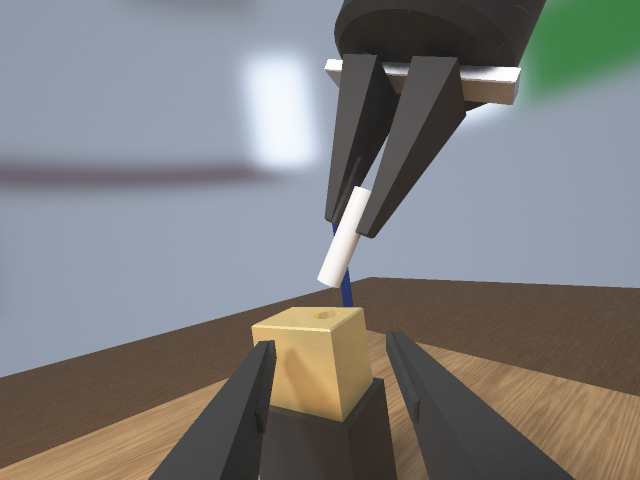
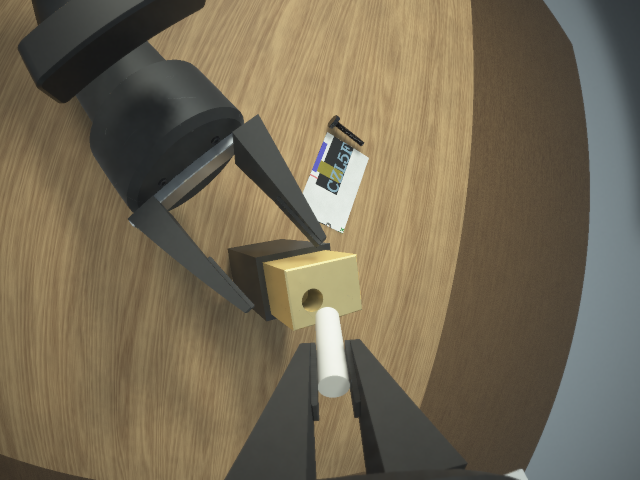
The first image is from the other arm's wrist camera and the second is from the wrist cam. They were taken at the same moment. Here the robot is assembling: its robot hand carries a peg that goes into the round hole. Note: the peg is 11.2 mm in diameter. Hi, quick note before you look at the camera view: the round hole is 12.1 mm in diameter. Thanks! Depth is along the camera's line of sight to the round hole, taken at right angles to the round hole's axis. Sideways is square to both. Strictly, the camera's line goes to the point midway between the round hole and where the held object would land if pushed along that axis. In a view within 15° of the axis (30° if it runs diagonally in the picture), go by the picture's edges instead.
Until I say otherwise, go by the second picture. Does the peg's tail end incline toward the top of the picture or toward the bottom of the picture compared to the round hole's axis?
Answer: down
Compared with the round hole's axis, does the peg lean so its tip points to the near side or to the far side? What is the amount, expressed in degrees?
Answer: far side, 15°
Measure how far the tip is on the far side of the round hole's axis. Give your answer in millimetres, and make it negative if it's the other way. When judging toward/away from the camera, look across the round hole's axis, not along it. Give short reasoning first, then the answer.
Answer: The second picture: tip at (327, 317), round hole at (312, 300)
The first picture: tip at (328, 282), round hole at (326, 314)
Let g be the gap along the axis, d the offset away from the second picture's camera, and s the offset downward in the second picture
s ≈ 4.4 mm
In the second picture it looks 9.6 mm out along the axis: 0.49 g + 0.87 d - 0.02 s = 9.6
In the first picture it looks 14.4 mm out along the axis: 0.97 g + 0.24 d + 0.09 s = 14.4
Solving: g = 13.6 mm, d = 3.5 mm
Answer: +3.5
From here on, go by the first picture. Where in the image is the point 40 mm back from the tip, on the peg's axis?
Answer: (360, 204)
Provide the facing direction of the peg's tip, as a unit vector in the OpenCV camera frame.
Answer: [-0.37, 0.93, 0.06]
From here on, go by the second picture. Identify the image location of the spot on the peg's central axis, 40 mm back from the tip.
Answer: (332, 374)
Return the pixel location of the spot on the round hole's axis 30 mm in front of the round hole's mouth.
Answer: (344, 314)
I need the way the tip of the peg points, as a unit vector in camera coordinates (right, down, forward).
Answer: [-0.03, -0.31, 0.95]
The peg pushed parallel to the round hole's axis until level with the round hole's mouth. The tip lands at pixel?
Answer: (314, 310)
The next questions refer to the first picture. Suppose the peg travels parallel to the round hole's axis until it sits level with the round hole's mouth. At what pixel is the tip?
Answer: (332, 311)
